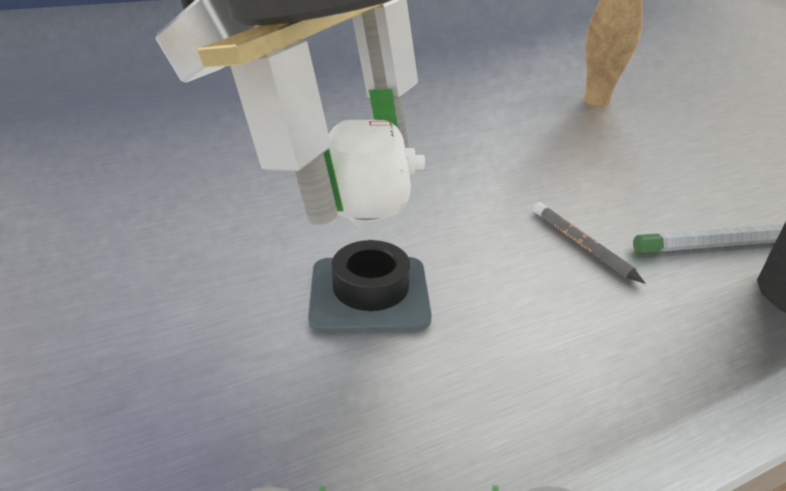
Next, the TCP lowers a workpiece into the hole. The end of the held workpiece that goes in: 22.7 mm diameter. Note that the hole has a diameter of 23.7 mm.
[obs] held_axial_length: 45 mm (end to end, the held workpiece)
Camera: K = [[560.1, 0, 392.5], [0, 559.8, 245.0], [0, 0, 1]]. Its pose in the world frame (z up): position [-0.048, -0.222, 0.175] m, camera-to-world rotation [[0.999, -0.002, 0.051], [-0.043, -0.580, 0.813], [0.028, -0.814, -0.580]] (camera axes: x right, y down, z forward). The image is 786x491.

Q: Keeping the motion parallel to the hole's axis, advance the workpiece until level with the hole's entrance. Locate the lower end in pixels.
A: [366, 258]

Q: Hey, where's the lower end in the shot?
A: [365, 223]

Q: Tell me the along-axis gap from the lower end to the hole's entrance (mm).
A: 20.7 mm

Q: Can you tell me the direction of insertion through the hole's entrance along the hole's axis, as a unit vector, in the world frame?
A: [0.00, 0.00, -1.00]

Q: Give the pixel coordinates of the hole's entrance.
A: [371, 261]

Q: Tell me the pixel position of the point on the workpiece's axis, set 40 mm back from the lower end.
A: [366, 146]

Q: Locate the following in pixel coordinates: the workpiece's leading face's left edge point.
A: [356, 223]

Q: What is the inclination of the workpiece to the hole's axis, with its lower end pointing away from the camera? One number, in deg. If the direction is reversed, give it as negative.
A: 0

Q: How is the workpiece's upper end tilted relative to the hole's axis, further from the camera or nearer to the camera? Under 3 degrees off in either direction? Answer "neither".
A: neither

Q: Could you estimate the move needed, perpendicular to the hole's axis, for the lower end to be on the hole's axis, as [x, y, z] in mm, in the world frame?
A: [2.5, -2.6, 0.0]

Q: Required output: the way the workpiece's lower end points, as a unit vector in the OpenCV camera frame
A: [-0.03, 0.82, 0.58]

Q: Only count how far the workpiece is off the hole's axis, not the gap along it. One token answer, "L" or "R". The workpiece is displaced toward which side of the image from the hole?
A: L

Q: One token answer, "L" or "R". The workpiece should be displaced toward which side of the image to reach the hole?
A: R

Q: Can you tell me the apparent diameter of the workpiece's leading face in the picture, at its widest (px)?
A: 20 px

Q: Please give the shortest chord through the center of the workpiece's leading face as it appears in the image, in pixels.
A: 11 px

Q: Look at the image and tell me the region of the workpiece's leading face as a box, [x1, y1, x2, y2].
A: [356, 218, 375, 229]

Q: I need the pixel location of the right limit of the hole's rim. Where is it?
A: [395, 261]

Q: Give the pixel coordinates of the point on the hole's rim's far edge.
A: [371, 247]

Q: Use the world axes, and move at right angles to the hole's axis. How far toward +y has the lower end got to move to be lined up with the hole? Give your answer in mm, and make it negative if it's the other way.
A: -2.6

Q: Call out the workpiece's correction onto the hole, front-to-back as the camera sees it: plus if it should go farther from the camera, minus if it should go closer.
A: -2.6 mm

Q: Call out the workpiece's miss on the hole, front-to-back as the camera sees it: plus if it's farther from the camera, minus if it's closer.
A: +2.6 mm
